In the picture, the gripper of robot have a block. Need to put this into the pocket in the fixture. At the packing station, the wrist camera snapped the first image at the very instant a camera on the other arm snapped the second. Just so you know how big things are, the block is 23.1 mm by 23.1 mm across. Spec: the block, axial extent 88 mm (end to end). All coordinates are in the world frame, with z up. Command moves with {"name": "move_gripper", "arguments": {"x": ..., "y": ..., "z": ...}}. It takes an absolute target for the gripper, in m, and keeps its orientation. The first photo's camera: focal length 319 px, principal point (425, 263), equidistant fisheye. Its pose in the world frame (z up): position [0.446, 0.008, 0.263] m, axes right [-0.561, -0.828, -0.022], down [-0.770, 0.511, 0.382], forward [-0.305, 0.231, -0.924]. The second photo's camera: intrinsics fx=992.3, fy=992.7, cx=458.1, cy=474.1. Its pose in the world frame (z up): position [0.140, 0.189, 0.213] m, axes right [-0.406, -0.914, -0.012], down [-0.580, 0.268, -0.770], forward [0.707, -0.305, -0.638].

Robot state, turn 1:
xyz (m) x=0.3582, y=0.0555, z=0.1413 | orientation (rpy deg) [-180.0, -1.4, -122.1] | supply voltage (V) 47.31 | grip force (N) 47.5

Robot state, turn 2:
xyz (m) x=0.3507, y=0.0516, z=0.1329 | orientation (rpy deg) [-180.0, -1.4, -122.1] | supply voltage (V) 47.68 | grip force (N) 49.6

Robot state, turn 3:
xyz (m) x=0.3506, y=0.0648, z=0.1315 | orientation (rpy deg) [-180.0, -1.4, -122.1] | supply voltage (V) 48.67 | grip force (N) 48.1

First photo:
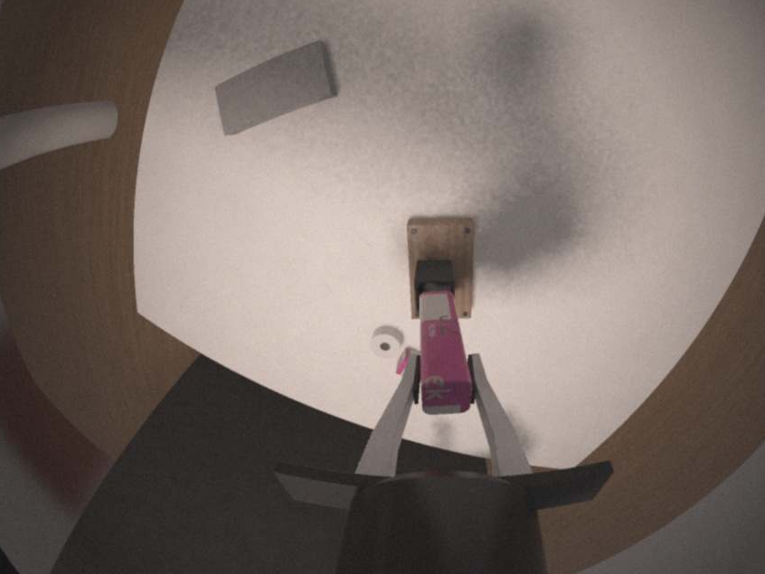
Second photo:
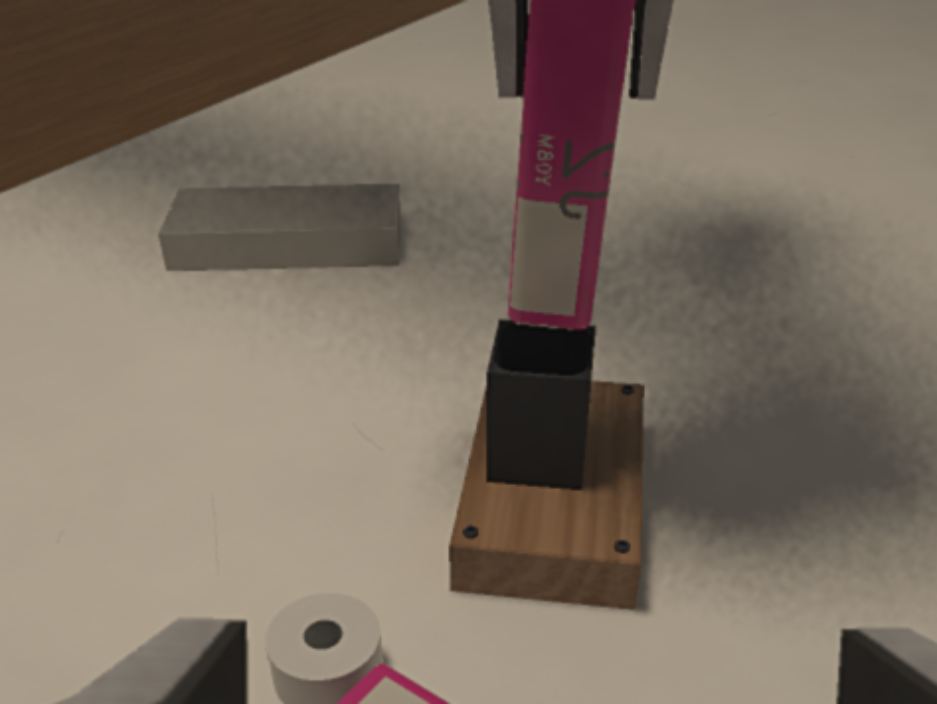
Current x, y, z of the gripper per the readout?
x=0.3506, y=0.0648, z=0.1315

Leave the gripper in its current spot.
{"name": "move_gripper", "arguments": {"x": 0.3506, "y": 0.0648, "z": 0.1315}}

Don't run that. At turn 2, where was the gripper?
x=0.3507, y=0.0516, z=0.1329

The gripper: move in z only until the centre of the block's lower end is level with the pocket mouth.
{"name": "move_gripper", "arguments": {"x": 0.3506, "y": 0.0648, "z": 0.1189}}
